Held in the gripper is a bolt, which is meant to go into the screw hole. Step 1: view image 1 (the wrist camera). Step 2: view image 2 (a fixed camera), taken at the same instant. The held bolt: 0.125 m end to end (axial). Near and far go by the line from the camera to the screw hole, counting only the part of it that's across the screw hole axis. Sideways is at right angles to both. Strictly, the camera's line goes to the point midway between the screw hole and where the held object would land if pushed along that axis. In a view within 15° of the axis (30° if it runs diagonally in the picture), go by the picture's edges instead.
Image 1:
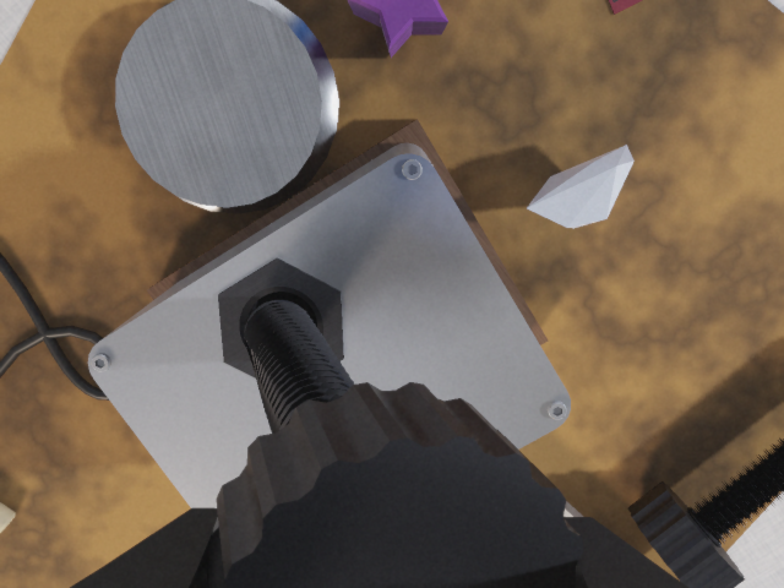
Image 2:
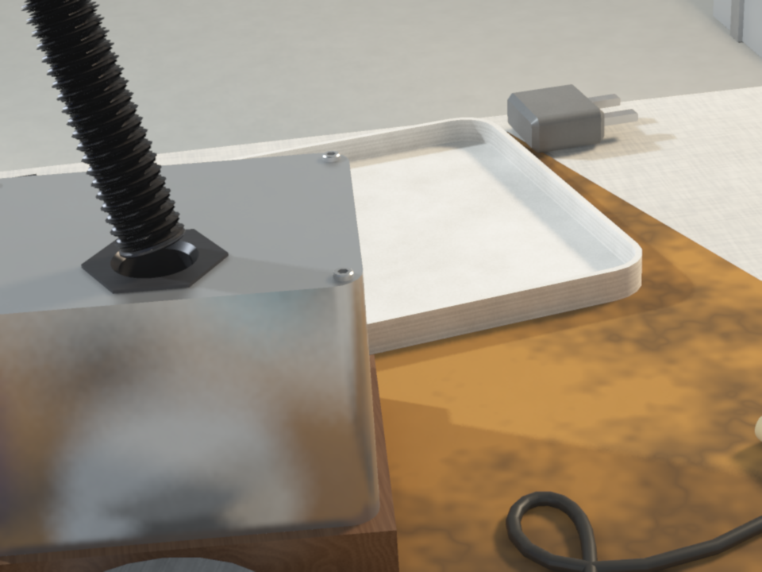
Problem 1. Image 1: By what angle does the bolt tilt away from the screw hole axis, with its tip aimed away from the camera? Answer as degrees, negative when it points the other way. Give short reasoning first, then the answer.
Tip at x=278, y=331
50 mm back along its center line: x=307, y=395
If it were straight, that would be at x=240, y=398
The difference has a component of 30.9 px closer to the camera
At about 4.26 px/mm, that's 30.9 / 4.26 = 7.3 mm
Its rear end leans asin(7.3 / 50) = 8° that way, so its tip points farther from the camera
Answer: 8

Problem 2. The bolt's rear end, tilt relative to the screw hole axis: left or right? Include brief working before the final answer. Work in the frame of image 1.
Tip at x=278, y=331
50 mm back along its center line: x=307, y=395
If it were straight, that would be at x=240, y=398
The difference has a component of 57.3 px right
At about 4.57 px/mm, that's 57.3 / 4.57 = 12.5 mm
Its rear end leans asin(12.5 / 50) = 14° that way, so its tip points left
Answer: right

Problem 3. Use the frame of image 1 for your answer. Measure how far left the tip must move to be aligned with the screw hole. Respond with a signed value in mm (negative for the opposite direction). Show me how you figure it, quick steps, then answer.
Tip at x=278, y=331, screw hole at x=281, y=327
Gap along the axis ≈ 4.3 mm
Pushed straight in, it lands at x=280, y=327
Its miss has a component of 0.7 px left
Scale that way ≈ 3.46 px/mm
Offset = 0.7 / 3.46 = 0.2 mm
Answer: -0.2

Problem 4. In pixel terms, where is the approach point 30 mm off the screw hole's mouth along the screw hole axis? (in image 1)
x=262, y=361

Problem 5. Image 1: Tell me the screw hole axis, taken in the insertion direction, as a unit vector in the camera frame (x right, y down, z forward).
[0.01, -0.24, 0.97]

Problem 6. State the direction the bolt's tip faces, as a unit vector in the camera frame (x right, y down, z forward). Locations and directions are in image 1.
[-0.28, -0.23, 0.93]

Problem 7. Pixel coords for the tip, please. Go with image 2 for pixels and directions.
x=153, y=244

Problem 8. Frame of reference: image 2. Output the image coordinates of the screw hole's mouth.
x=154, y=258

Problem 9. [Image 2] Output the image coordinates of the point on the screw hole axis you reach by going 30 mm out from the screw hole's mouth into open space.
x=141, y=158

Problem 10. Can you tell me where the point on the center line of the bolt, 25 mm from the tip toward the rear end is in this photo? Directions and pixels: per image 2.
x=120, y=161

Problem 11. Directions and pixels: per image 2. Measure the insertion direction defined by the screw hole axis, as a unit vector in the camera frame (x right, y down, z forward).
[0.06, 0.89, 0.45]

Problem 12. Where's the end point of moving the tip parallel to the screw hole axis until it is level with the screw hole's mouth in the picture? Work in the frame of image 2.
x=155, y=258
